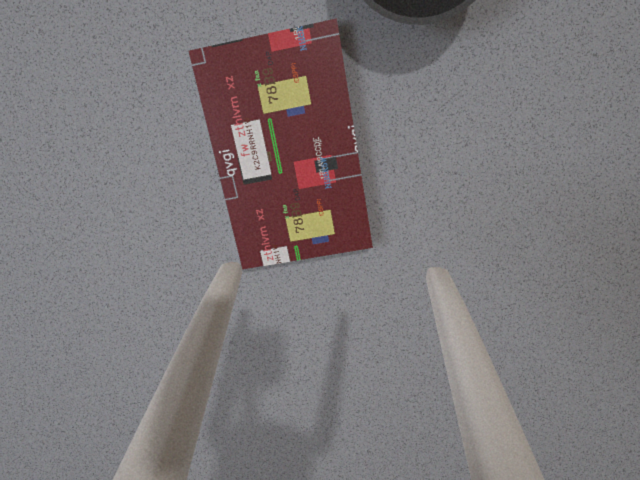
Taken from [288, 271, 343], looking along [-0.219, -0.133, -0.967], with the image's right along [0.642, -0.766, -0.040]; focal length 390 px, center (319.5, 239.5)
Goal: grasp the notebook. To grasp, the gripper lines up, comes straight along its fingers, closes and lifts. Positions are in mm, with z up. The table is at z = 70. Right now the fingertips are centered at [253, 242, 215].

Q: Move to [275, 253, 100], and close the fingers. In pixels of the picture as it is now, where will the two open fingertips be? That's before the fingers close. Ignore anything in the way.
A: [292, 172] and [397, 173]

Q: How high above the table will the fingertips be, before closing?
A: 30 mm

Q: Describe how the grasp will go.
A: The fingers miss it, and close on air.
